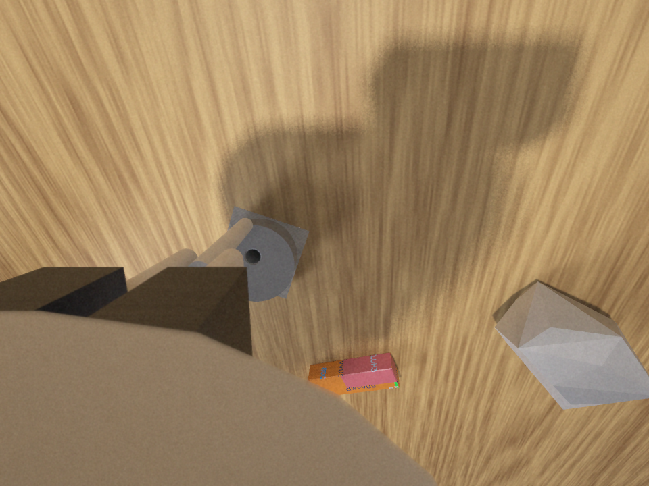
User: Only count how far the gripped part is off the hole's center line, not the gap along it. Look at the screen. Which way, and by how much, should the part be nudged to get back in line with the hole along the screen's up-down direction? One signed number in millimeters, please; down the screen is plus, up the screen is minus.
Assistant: +19 mm
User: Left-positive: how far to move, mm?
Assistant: -2 mm
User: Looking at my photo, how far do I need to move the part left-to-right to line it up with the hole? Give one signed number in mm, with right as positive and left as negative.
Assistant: +2 mm
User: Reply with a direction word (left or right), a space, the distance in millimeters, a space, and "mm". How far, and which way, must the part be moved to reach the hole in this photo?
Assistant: right 2 mm
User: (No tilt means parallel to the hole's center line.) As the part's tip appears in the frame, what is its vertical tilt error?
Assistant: Tip tilted up
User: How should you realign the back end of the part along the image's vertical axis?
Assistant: Tilt it up
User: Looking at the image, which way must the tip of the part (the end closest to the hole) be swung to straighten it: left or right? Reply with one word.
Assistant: right
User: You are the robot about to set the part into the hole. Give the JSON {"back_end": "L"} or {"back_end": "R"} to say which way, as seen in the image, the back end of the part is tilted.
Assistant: {"back_end": "R"}
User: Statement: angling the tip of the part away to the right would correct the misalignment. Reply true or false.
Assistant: true
